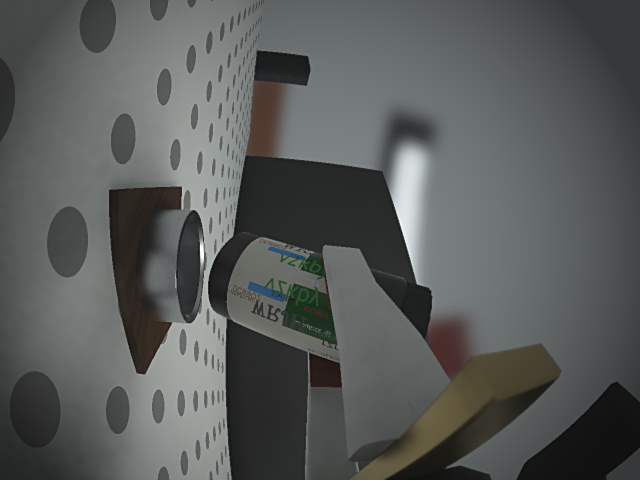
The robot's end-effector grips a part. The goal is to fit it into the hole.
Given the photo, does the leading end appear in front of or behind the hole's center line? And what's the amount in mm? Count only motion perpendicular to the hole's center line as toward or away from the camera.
Can't tell exactly from this view: somewhere between 2 mm in front and 9 mm behind. I'd look again from closer, or from another side.
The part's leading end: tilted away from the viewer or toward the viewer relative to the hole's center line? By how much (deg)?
25.8 degrees away
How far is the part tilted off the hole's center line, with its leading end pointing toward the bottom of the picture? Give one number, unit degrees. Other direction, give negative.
-15.7
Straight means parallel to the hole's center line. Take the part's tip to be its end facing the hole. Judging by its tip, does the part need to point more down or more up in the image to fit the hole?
down
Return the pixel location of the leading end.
(233, 273)
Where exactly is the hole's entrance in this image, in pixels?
(193, 266)
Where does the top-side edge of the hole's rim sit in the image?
(196, 219)
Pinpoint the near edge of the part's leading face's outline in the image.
(211, 267)
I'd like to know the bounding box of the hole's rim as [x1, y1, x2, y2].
[179, 218, 203, 314]
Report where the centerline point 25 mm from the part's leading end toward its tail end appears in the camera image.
(270, 287)
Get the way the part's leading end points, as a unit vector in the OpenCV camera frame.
[-0.93, -0.27, 0.24]
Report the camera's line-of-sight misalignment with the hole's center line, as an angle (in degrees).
75.5
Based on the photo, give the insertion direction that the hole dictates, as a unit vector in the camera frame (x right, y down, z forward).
[-0.97, -0.04, -0.22]
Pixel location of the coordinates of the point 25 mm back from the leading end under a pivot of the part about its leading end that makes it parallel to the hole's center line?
(275, 275)
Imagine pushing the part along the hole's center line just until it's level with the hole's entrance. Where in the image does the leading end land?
(193, 271)
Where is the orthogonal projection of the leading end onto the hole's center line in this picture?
(232, 268)
